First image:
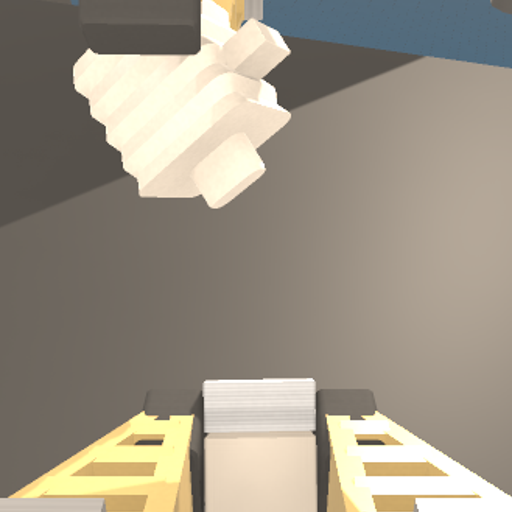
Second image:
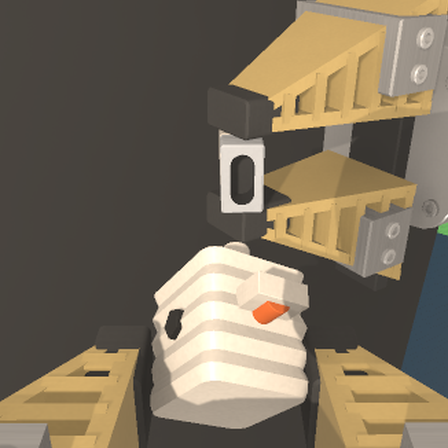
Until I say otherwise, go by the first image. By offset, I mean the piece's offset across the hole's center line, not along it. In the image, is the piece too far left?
Yes
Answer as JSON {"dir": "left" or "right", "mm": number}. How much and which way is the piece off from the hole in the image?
{"dir": "left", "mm": 2.6}
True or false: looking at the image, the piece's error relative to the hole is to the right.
False
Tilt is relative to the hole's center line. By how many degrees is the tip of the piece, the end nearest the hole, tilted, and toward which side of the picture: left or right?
30° to the right
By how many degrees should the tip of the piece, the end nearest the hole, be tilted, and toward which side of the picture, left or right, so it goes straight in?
30° to the left
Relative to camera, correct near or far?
Near
